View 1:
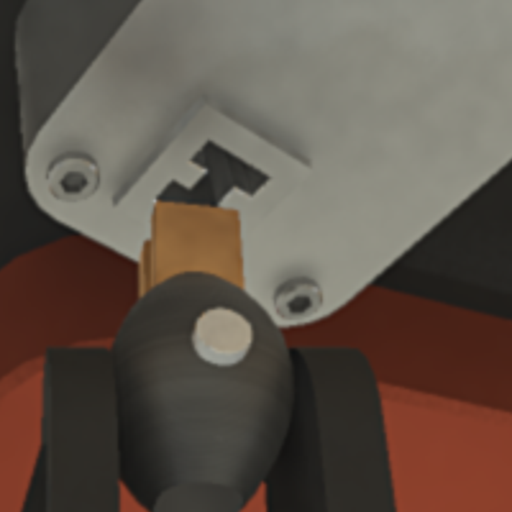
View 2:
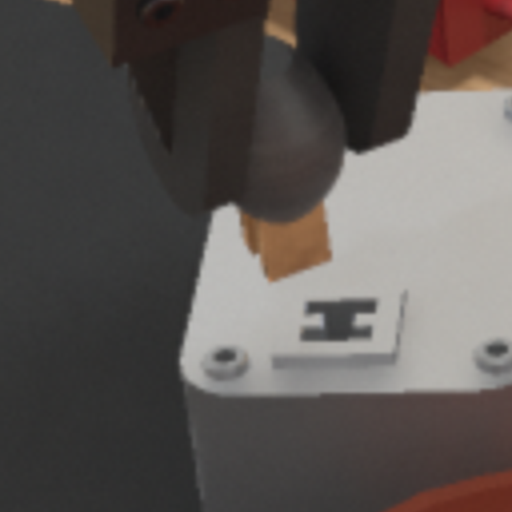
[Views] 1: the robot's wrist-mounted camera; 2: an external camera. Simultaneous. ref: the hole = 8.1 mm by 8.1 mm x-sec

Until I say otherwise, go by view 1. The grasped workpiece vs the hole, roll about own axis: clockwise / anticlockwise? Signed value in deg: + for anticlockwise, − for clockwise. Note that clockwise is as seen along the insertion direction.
28
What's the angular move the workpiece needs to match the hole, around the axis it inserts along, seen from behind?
28 degrees clockwise
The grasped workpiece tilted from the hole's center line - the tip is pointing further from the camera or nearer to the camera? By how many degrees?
Nearer, 7 degrees
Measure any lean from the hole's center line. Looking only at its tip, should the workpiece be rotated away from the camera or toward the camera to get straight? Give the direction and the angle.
Away from the camera, 7°
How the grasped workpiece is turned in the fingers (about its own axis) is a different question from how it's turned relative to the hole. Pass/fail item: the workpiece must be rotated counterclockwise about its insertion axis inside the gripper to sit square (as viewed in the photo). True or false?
True
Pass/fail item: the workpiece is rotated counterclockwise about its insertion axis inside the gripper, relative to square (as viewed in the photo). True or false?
False
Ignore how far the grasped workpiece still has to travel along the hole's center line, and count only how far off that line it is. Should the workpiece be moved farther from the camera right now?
Yes
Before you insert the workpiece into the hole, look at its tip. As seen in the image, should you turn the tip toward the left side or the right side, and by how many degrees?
The left side, 8 degrees
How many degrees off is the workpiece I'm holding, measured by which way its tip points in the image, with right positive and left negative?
8°
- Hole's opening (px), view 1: (212, 189)
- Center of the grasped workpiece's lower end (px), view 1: (187, 232)
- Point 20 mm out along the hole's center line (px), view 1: (247, 329)
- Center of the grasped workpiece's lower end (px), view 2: (288, 252)
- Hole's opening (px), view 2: (338, 319)
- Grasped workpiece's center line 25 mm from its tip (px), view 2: (261, 84)
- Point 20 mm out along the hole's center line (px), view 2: (320, 170)
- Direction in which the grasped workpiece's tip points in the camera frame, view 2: [0.08, 0.69, 0.72]
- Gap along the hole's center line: 9.5 mm
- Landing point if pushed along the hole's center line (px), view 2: (297, 322)
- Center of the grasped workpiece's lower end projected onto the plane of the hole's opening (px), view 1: (174, 170)
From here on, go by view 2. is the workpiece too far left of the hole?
yes
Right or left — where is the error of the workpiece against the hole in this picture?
Left
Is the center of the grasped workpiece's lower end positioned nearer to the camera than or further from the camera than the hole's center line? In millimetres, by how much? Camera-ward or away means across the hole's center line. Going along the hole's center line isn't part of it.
Further, 0.5 mm
